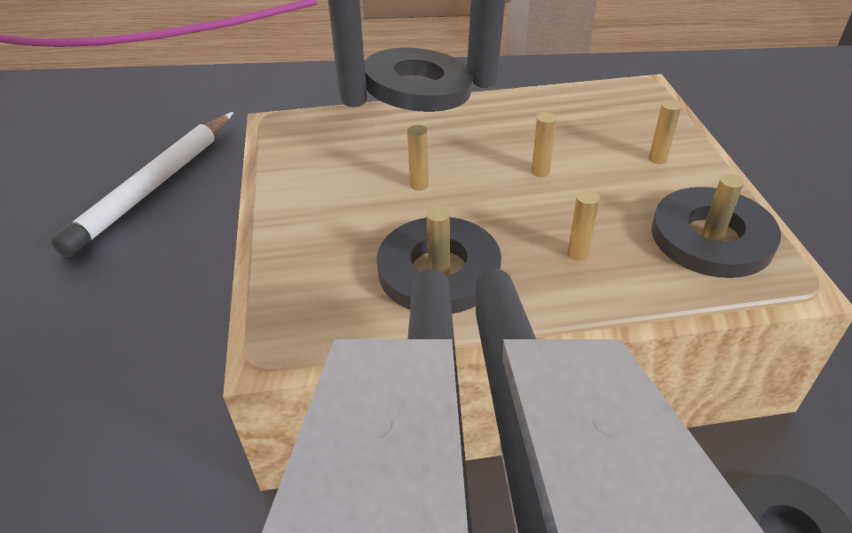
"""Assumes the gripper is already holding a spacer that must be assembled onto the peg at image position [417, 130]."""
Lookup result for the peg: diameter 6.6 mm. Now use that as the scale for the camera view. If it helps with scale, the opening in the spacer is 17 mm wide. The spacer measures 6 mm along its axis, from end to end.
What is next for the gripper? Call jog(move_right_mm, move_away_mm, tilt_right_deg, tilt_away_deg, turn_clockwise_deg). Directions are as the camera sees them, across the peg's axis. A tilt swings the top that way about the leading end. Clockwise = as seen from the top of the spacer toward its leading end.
jog(-0.6, -18.7, -8, -3, 0)
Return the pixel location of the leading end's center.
x=417, y=86
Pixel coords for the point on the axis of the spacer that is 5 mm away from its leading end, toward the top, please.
x=418, y=72
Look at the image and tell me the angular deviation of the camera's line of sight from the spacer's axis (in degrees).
65°
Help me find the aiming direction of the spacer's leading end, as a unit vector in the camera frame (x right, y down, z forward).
[-0.11, 0.76, 0.64]
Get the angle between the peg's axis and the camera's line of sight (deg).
58°
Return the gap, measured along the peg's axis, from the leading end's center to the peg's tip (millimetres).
5 mm
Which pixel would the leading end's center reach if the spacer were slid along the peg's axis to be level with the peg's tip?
x=417, y=100
